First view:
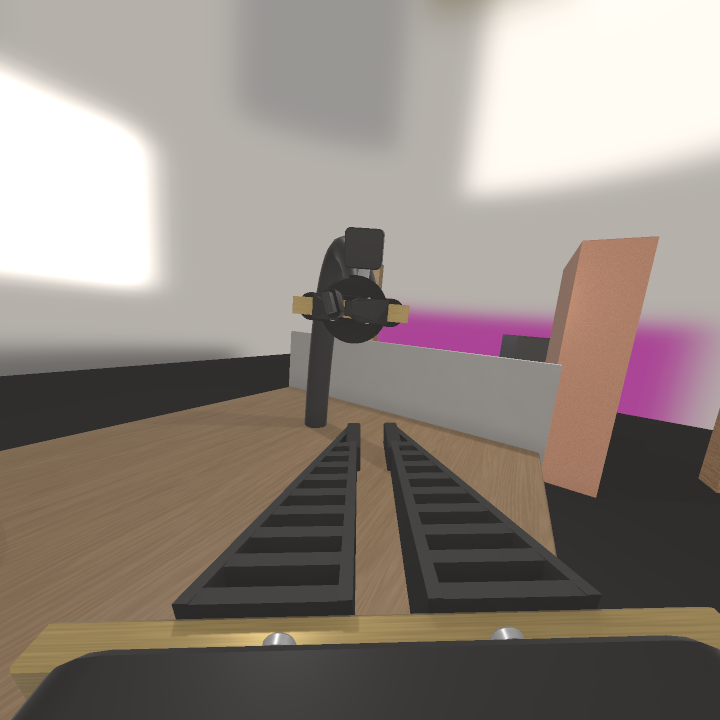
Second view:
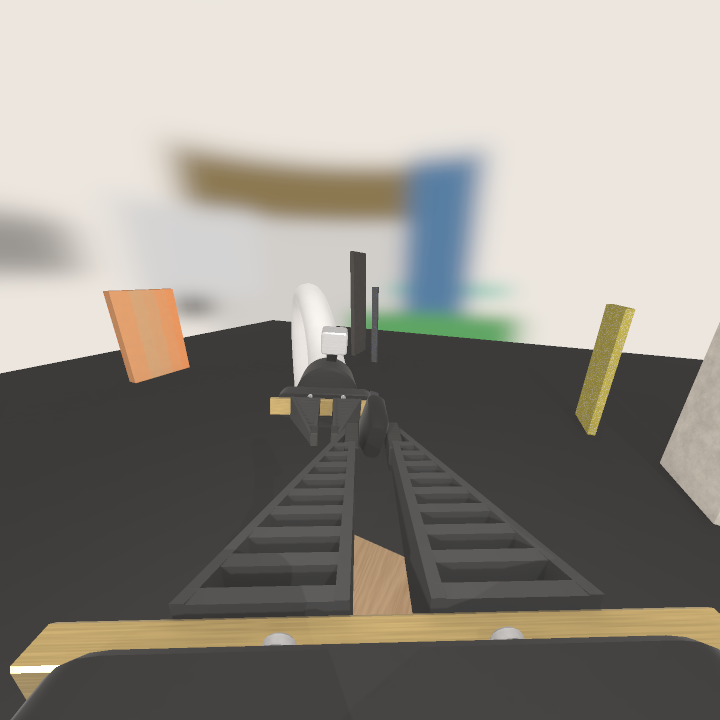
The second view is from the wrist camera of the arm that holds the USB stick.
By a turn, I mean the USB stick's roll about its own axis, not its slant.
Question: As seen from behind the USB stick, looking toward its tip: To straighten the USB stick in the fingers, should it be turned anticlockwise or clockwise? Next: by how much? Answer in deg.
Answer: anticlockwise, 18 degrees
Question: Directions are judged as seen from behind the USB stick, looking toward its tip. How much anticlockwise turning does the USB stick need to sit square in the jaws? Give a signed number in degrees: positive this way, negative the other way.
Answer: 18
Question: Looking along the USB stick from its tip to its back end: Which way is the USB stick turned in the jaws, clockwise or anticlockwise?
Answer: anticlockwise
